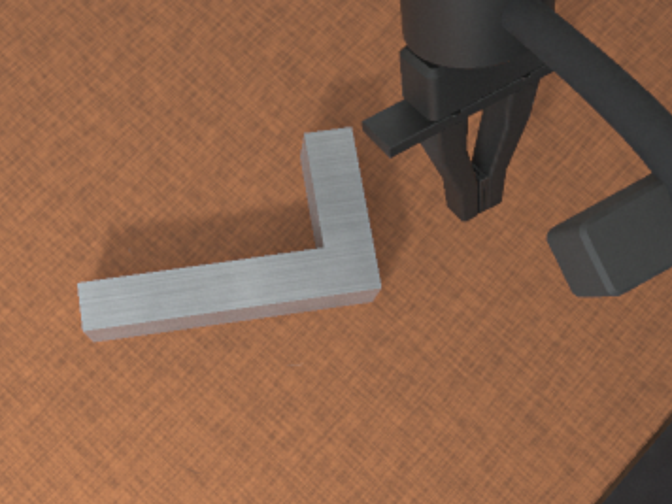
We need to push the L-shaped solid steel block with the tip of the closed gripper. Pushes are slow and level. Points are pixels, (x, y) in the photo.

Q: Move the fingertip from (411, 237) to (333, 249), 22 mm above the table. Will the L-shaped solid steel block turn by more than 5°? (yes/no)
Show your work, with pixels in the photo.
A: In the photo, it goes mostly left.
The center of mass is at (261, 264). Projected to the push's height, it's at (261, 259).
The push's line passes through the center of mass.
Pushing left, through the center of mass, slides it with almost no turn.
Answer: no
